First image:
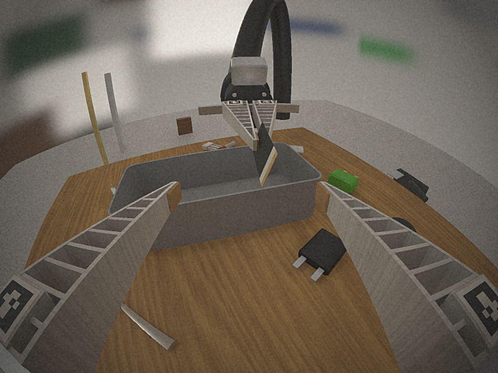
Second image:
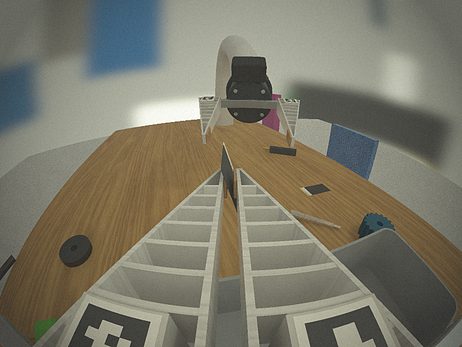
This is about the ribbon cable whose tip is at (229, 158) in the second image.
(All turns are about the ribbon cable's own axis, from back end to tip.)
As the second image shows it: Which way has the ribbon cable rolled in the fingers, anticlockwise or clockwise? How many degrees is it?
anticlockwise, 18°

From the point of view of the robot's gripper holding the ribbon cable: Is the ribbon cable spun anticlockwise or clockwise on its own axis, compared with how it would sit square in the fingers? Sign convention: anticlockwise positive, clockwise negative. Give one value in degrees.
18

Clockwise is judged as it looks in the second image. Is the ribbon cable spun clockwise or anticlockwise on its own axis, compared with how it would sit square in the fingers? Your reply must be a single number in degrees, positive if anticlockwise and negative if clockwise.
18
